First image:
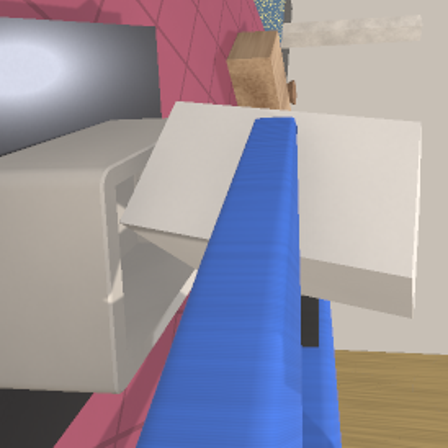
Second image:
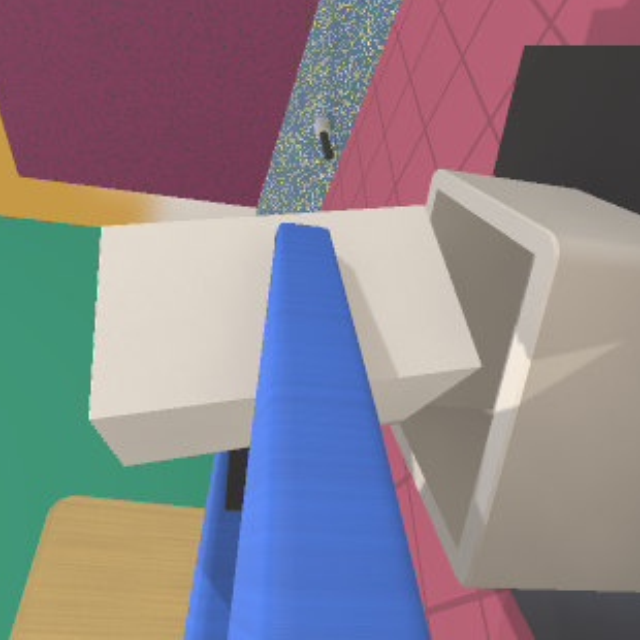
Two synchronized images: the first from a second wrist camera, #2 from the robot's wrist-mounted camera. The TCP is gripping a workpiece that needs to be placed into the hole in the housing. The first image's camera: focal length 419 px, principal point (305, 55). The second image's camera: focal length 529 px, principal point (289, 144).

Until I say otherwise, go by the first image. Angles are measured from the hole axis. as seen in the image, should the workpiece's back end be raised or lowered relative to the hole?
it should be raised.

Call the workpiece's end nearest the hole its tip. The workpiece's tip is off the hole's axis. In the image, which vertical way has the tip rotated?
Up

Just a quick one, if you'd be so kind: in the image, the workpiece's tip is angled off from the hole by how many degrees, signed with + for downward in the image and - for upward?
-8°

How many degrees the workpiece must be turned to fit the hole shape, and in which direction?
41° counterclockwise

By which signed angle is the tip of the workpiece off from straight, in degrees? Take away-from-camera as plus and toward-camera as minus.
+7°

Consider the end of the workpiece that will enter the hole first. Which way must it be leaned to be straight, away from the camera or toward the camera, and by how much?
Toward the camera, 7°

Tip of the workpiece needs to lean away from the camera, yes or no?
No

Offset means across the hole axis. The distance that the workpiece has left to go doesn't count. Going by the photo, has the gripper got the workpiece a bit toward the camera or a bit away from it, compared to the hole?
A bit toward the camera, 2.3 mm.

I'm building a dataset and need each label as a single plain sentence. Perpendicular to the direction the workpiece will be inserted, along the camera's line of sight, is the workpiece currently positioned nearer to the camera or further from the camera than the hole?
It is positioned nearer to the camera.

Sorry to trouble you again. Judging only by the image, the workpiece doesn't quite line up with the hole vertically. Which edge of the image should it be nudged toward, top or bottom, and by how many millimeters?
Bottom, 5.4 mm
